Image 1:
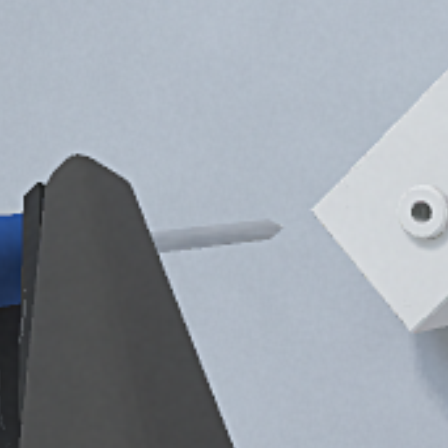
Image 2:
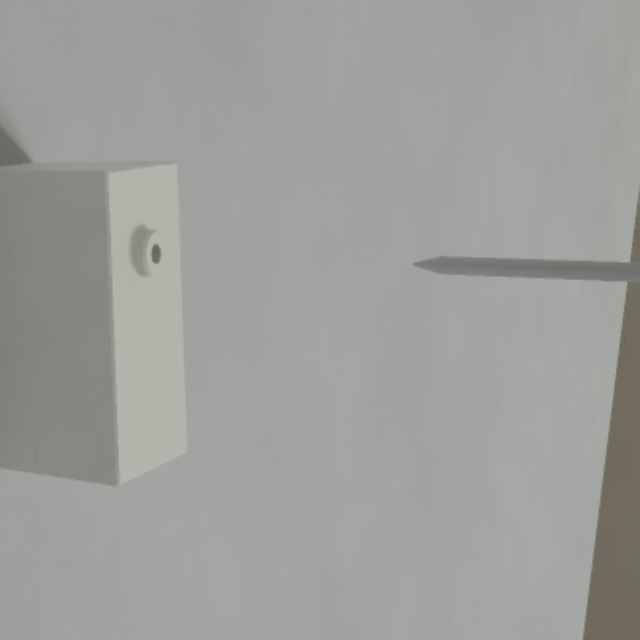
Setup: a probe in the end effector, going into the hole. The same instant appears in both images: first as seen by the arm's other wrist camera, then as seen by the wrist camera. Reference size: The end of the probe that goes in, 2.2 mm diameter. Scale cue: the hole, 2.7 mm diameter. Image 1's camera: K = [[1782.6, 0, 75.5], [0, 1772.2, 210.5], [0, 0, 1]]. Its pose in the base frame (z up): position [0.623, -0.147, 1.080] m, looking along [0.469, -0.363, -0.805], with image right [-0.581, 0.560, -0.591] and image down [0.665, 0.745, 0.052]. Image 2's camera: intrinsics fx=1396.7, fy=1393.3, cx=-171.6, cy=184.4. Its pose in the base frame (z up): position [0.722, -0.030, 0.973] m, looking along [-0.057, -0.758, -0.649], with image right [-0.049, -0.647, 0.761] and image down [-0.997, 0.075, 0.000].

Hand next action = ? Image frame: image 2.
It's lined up and straight, so guide it straight in.
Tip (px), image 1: (282,227)
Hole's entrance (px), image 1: (420,212)
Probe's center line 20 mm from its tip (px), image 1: (178,239)
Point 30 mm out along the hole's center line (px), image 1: (298,227)
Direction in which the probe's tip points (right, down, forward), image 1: [0.59, -0.05, 0.80]
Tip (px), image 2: (412,264)
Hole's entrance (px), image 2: (156,253)
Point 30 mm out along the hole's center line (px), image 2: (381,261)
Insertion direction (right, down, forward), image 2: [-0.76, 0.00, 0.65]
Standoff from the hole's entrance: 33.6 mm
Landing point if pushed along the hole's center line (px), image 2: (156,255)
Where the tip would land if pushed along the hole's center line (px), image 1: (421,210)
